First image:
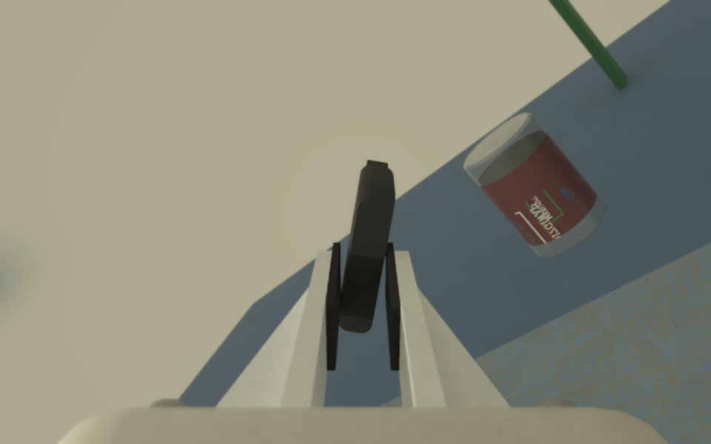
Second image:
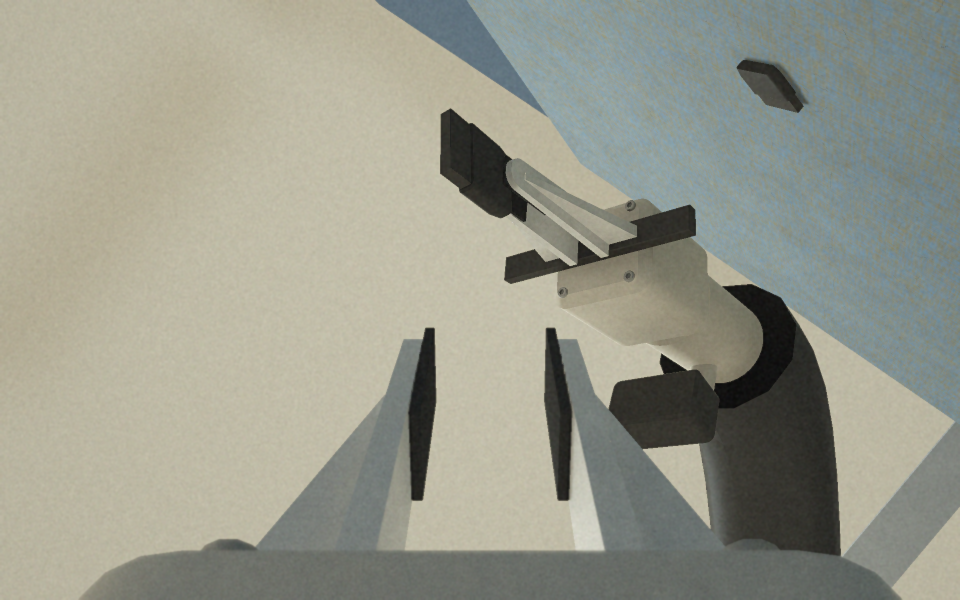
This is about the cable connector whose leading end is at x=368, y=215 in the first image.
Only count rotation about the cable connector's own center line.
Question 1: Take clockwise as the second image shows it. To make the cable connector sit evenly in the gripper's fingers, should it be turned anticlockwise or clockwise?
clockwise
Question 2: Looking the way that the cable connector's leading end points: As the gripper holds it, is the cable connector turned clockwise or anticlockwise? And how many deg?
9° clockwise
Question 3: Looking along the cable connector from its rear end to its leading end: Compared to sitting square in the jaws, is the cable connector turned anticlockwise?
no
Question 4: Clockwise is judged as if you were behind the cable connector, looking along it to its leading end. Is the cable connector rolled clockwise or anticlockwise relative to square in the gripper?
clockwise
